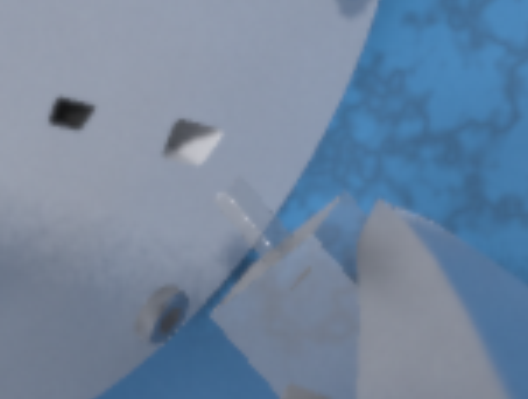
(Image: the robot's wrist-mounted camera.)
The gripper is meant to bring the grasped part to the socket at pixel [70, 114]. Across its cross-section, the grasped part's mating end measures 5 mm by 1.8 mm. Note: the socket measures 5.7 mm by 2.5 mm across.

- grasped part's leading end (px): [226, 188]
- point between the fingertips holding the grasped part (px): [344, 320]
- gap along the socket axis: 9 mm
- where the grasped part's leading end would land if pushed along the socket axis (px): [148, 136]
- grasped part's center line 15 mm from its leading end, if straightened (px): [364, 281]

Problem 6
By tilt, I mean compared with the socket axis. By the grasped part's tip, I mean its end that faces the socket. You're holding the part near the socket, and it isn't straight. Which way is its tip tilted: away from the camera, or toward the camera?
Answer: toward

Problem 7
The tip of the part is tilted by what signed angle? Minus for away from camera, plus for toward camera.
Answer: +26°

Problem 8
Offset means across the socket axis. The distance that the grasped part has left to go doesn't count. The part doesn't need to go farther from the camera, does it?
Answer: No, it doesn't.

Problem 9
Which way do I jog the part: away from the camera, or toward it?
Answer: toward

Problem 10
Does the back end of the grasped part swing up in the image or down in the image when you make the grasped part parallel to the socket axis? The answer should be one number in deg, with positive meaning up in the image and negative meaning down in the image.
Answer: 15
